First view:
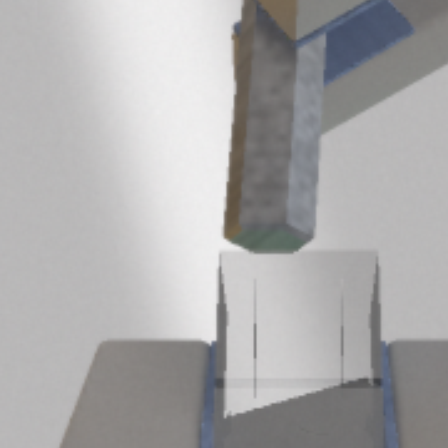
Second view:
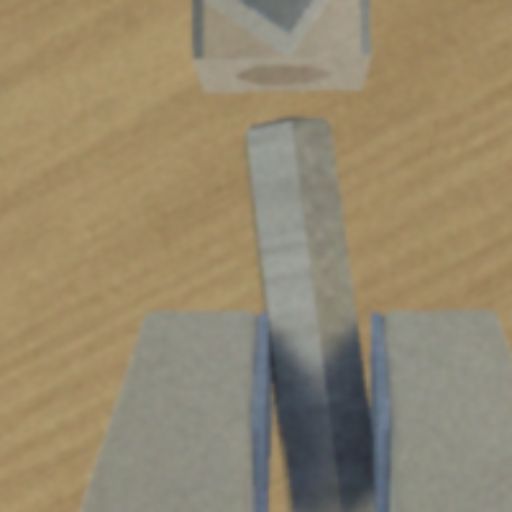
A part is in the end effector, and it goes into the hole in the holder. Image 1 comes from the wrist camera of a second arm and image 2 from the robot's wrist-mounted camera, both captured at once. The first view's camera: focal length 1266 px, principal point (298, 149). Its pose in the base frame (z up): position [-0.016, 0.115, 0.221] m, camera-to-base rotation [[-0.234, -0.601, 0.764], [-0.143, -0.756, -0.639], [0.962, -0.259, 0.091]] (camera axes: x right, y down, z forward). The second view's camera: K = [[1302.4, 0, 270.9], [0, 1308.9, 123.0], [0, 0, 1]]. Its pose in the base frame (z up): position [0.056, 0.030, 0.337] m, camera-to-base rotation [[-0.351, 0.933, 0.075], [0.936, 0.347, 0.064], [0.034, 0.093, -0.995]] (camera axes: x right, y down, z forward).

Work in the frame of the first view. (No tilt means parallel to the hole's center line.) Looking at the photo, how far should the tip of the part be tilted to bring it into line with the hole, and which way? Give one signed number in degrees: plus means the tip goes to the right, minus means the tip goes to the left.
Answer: 3°
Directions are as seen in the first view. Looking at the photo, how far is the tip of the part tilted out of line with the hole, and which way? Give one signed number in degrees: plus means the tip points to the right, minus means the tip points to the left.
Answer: -3°
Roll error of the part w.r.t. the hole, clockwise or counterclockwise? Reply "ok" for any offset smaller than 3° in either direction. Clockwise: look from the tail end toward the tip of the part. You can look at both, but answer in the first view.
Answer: counterclockwise
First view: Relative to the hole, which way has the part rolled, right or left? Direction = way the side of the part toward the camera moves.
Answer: right
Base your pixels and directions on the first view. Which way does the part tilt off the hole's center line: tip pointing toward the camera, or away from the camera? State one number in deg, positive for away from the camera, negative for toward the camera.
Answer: 6
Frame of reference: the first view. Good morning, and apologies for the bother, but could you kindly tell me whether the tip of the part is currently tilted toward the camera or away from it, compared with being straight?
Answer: Away
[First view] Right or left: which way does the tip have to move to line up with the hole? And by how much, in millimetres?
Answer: right, 2.7 mm
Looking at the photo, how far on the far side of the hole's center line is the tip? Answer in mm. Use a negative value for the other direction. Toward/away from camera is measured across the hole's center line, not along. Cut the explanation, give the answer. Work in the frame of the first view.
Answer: -0.1
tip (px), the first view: (268, 242)
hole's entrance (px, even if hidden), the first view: (298, 284)
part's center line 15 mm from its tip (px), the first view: (278, 87)
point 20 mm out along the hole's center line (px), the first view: (298, 86)
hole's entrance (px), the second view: (282, 75)
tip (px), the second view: (285, 127)
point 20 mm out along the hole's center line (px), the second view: (287, 318)
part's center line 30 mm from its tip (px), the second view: (332, 493)
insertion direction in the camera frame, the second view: [-0.02, -0.98, 0.18]
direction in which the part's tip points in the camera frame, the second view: [-0.12, -0.96, 0.24]
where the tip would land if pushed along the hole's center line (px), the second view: (284, 82)
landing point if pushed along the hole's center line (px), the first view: (267, 283)
